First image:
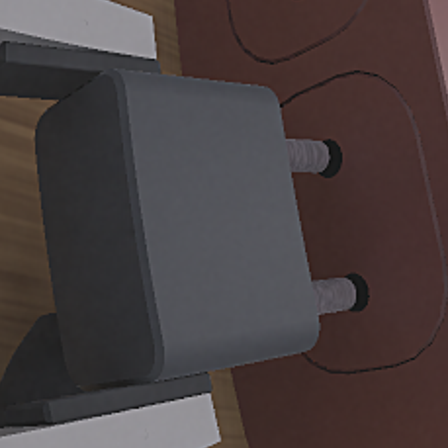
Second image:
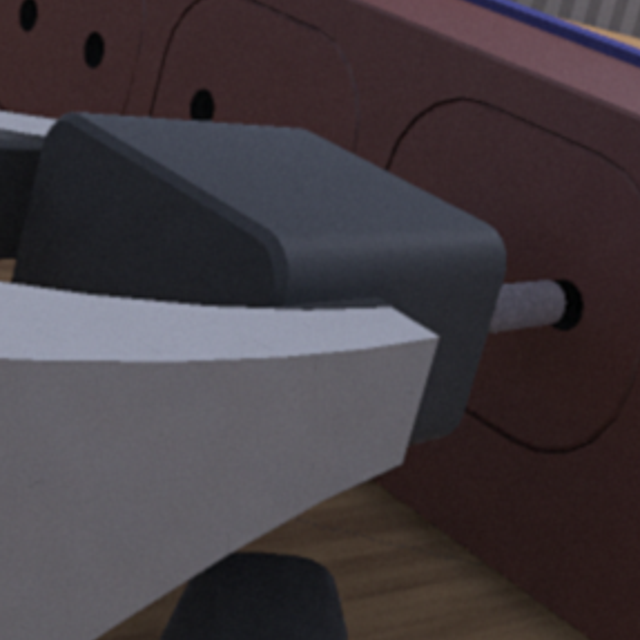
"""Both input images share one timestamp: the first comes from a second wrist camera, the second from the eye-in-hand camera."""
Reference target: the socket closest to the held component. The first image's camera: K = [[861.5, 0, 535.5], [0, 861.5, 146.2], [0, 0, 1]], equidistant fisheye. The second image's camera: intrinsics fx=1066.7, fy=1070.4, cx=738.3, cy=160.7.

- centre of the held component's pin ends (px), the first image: (332, 224)
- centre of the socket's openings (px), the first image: (340, 225)
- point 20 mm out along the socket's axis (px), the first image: (230, 231)
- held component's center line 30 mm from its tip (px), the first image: (152, 233)
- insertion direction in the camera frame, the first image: [0.49, 0.03, 0.87]
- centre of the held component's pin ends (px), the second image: (485, 266)
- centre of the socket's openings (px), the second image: (498, 269)
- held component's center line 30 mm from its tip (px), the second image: (231, 284)
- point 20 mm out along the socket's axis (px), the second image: (349, 282)
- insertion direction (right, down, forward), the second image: [0.49, 0.03, 0.87]
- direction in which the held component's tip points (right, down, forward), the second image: [0.49, 0.03, 0.87]
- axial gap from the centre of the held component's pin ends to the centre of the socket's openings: 2.1 mm
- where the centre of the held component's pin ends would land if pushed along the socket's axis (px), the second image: (499, 265)
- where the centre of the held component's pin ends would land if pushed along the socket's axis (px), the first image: (343, 223)
